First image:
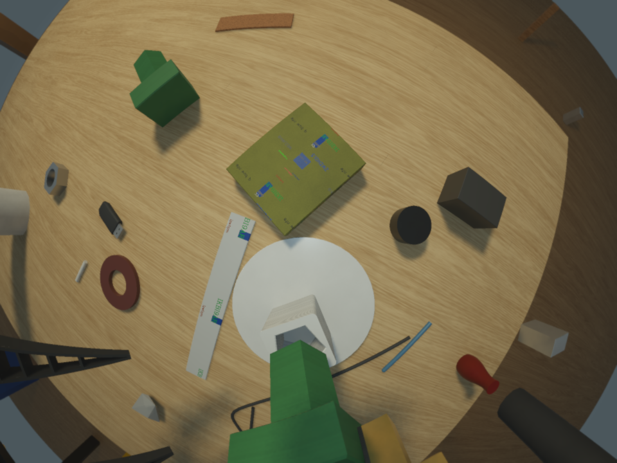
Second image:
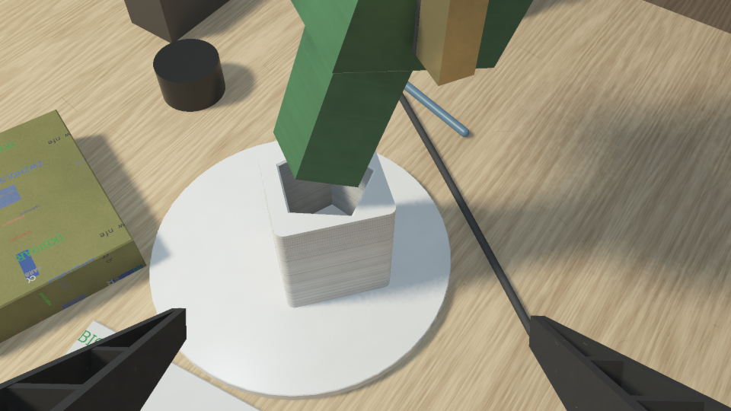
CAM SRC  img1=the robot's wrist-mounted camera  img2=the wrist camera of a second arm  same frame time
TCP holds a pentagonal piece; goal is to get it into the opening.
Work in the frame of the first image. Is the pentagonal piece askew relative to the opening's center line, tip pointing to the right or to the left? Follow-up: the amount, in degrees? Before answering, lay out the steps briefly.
Tip at (297, 359)
50 mm back along its center line: (306, 428)
If it were straight, that would be at (292, 410)
The difference has a component of 16.9 px to the right
At about 2.18 px/mm, that's 16.9 / 2.18 = 7.8 mm
Its tail end leans asin(7.8 / 50) = 9° that way, so its tip points to the left
=> left, 9°
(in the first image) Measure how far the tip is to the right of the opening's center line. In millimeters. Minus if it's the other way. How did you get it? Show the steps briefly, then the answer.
Tip at (297, 359), opening at (298, 349)
Gap along the axis ≈ 14.3 mm
Pushed straight in, it lands at (298, 349)
Its miss has a component of 0.1 px to the right
Scale that way ≈ 1.48 px/mm
Offset = 0.1 / 1.48 = 0.1 mm
=> 0.1
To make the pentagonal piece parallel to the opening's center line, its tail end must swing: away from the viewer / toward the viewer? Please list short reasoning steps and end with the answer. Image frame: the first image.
If it were straight, the pentagonal piece would be seen about 29° from end-on
It's seen about 46° from end-on
Its tail end leans 46 - 29 = 17° away from the viewer, so its tip points toward the viewer
=> toward
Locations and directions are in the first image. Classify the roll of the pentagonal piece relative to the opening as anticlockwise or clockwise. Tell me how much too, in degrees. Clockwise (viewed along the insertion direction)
anticlockwise, 9°
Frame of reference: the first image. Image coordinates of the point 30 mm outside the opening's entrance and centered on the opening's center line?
(296, 372)
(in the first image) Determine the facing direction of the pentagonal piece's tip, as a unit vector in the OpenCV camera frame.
[-0.12, -0.28, 0.95]
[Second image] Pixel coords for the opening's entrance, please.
(324, 179)
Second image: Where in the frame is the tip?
(322, 153)
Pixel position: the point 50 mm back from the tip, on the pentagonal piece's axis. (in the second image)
(369, 32)
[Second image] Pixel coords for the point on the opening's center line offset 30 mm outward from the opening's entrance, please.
(320, 121)
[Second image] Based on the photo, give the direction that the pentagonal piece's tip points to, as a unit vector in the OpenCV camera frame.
[-0.31, 0.63, 0.71]
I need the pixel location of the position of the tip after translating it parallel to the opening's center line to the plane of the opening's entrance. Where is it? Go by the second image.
(324, 179)
